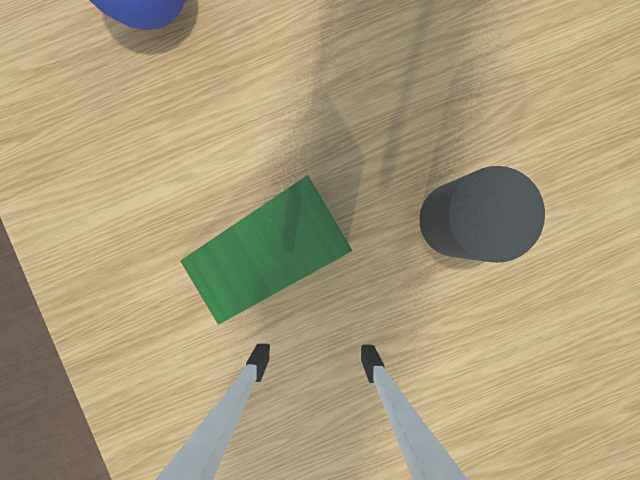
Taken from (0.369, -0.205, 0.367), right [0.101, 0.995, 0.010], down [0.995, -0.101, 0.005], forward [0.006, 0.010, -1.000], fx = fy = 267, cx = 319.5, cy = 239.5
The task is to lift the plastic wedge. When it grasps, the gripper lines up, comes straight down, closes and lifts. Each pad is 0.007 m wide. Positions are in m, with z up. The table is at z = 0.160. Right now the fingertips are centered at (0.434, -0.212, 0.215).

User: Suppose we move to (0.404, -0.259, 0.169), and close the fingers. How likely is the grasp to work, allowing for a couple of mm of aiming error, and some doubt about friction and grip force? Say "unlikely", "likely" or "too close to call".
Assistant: unlikely

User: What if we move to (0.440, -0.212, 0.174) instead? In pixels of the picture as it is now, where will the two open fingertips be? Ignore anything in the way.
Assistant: (280, 336) and (352, 337)

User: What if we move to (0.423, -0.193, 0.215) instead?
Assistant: (302, 329) and (392, 330)

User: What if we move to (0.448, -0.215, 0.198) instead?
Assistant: (271, 364) and (353, 365)

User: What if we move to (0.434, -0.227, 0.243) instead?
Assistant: (227, 381) and (339, 382)

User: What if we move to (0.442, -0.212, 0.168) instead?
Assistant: (282, 335) and (351, 336)

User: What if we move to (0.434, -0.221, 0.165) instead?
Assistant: (269, 325) and (338, 326)
